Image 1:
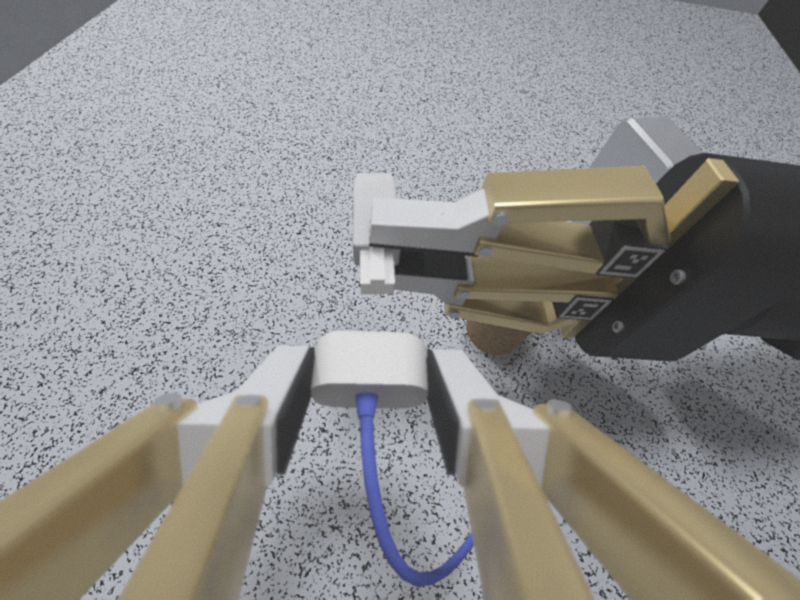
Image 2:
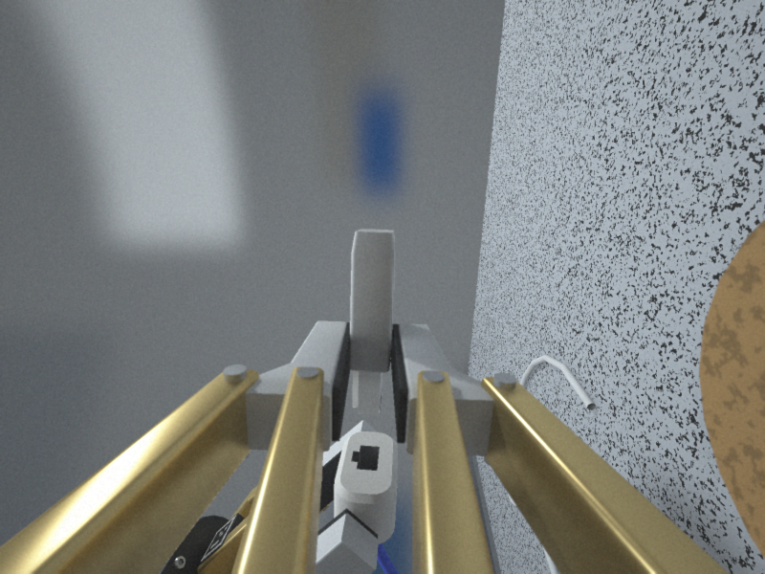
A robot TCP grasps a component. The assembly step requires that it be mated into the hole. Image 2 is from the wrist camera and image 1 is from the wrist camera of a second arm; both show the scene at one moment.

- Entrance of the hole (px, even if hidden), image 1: [368, 344]
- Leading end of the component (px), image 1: [377, 289]
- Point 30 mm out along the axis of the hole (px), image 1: [371, 269]
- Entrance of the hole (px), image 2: [368, 457]
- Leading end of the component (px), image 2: [370, 404]
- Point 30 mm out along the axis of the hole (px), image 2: [371, 377]
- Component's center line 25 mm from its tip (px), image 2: [372, 330]
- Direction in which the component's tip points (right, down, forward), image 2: [-0.03, 0.98, 0.20]
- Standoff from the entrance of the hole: 21.5 mm
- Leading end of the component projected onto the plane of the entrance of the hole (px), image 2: [368, 462]
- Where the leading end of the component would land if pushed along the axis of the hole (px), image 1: [376, 344]
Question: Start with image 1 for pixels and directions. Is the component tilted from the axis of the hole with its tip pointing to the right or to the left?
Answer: Right
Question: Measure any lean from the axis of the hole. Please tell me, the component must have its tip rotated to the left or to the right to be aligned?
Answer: To the left.
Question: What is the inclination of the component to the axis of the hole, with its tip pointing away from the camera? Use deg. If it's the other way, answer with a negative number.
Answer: 0.3
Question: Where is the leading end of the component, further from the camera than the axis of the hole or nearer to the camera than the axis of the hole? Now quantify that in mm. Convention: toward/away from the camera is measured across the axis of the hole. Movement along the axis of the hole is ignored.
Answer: 0.2 mm further
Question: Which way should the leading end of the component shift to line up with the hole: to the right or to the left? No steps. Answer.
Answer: Left
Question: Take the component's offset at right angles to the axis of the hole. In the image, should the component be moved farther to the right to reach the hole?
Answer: No
